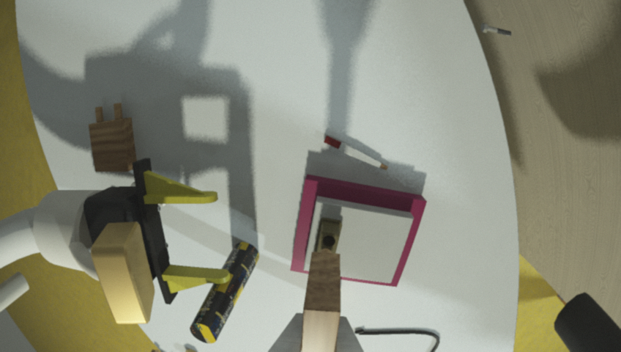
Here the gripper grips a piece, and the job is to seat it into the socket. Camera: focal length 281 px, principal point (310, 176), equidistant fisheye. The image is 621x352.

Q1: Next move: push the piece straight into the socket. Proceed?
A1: Not yet. Twist the piece 7.0° clockwise, as seen from its rear end. Then slide it straight in.

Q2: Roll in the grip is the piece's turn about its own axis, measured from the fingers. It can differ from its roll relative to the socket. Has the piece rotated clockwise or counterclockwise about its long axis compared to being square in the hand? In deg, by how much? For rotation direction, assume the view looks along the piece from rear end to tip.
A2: 0.2° counterclockwise
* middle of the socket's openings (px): (325, 257)
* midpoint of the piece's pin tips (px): (324, 271)
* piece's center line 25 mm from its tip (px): (322, 294)
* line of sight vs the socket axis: 32.7°
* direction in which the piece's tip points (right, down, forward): [0.08, -0.27, 0.96]
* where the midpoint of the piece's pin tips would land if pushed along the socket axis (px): (325, 258)
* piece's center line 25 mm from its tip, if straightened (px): (322, 294)
